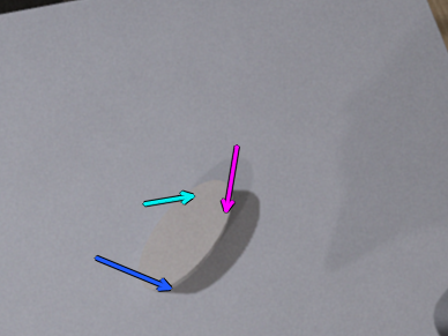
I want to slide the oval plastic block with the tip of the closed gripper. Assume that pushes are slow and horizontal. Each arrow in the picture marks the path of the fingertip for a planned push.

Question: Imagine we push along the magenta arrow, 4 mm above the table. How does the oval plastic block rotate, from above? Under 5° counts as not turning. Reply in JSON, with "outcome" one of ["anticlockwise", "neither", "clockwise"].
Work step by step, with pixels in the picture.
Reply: The push goes from (236, 146) to (226, 210).
In the picture, it goes mostly down.
The center of mass is at (186, 236).
The push's line passes right of the center of mass.
Pushing down, right of the center of mass, turns it clockwise.
Answer: {"outcome": "clockwise"}
